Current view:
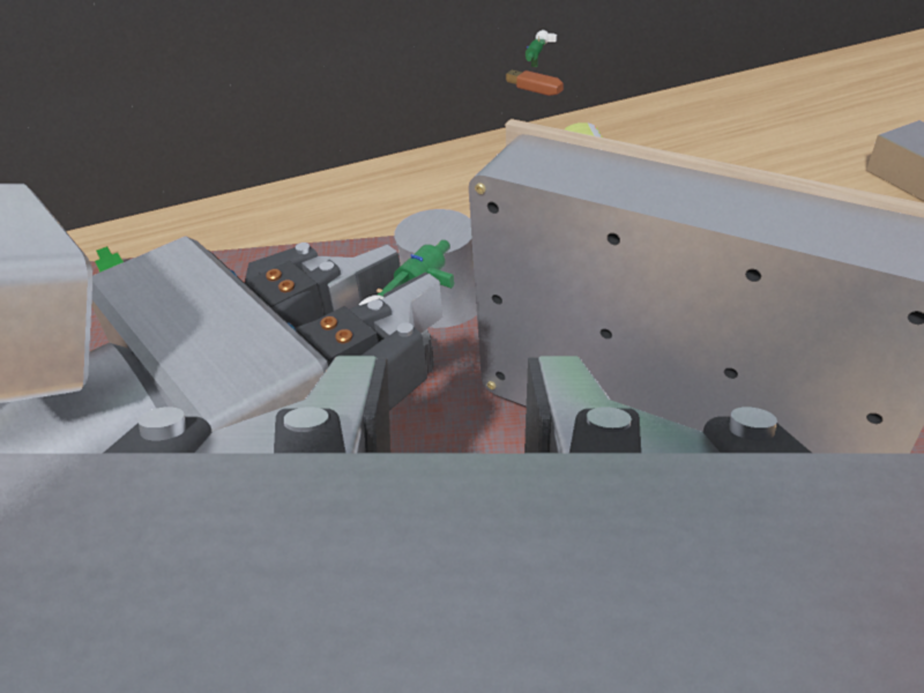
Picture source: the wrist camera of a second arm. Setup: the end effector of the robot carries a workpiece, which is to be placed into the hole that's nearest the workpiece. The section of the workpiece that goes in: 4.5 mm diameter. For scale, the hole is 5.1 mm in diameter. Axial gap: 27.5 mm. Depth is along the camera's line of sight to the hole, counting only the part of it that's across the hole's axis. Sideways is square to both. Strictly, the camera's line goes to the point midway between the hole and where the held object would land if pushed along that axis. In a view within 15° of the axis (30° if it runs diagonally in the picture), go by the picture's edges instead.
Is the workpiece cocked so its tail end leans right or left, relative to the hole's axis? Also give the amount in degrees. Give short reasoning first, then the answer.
Tip at (445, 244)
20 mm back along its center line: (413, 275)
If it were straight, that would be at (414, 275)
The difference has a component of 0.8 px left
At about 3.0 px/mm, that's 0.8 / 3.0 = 0.3 mm
Its tail end leans asin(0.3 / 20) = 1° that way, so its tip points right
Answer: 1 degree left
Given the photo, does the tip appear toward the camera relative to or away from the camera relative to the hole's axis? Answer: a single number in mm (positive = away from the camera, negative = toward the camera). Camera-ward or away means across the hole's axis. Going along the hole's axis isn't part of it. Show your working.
Tip at (445, 244), hole at (492, 207)
Gap along the axis ≈ 27.5 mm
Pushed straight in, it lands at (484, 206)
Its miss has a component of 5.2 px away from the camera
Scale that way ≈ 1.98 px/mm
Offset = 5.2 / 1.98 = 2.6 mm
Answer: +2.6
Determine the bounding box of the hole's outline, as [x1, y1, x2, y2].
[487, 201, 498, 213]
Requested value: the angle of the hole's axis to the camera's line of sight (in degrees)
43
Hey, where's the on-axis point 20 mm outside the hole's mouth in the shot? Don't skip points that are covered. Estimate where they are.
(465, 235)
